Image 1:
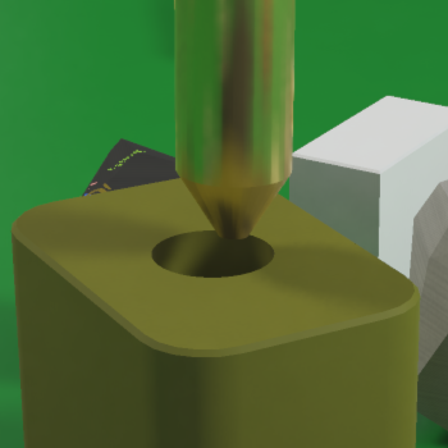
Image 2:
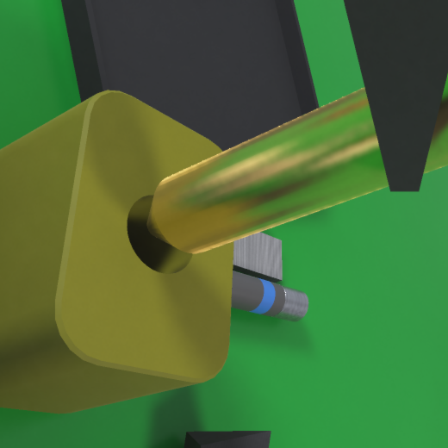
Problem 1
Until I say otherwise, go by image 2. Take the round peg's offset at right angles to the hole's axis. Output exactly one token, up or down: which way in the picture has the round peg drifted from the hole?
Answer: up
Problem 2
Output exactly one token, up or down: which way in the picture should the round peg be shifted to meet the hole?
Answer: down
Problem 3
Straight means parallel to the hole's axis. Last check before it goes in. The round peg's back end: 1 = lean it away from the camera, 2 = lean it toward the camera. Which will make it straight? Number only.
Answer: 1
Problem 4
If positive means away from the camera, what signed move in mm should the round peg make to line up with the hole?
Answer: +3.5 mm
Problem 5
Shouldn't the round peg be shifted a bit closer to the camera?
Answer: No
